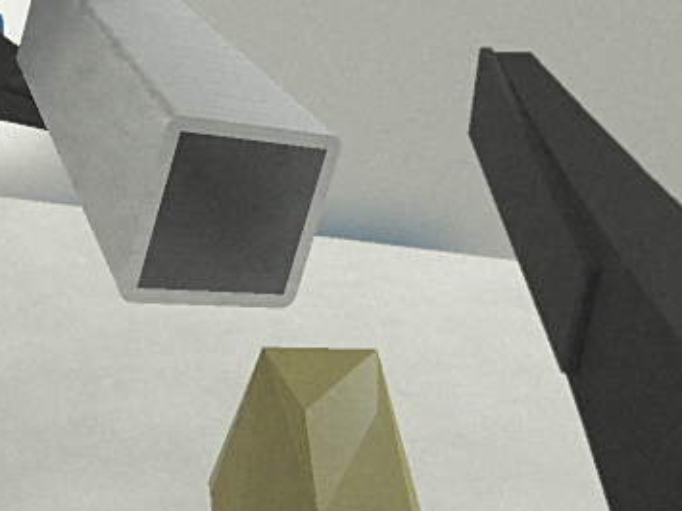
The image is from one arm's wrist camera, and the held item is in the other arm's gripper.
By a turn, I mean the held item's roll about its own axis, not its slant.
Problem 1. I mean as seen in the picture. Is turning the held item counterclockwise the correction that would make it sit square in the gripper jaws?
Yes
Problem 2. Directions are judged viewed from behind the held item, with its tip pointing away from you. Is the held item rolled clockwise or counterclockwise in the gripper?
Counterclockwise
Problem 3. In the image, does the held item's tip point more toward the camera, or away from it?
Toward
